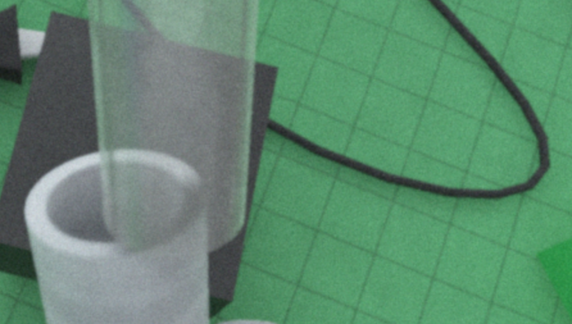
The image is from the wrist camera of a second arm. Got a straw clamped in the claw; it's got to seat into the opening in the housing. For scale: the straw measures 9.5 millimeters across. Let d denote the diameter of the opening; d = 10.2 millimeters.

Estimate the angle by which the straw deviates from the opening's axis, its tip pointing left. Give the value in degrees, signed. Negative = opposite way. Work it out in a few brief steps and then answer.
Tip at (173, 214)
10 mm back along its center line: (172, 82)
If it were straight, that would be at (166, 83)
The difference has a component of 6.3 px right
At about 16.61 px/mm, that's 6.3 / 16.61 = 0.4 mm
Its back end leans asin(0.4 / 10) = 2° that way, so its tip points left
So: 2
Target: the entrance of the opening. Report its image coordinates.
(114, 199)
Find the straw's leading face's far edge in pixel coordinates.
(168, 176)
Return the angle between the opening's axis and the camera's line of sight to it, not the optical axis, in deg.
55 degrees
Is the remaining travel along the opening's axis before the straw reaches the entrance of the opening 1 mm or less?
yes
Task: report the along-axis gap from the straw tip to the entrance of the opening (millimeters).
0.3 mm
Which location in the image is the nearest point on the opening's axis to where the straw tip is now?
(113, 195)
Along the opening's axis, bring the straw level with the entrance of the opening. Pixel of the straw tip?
(173, 218)
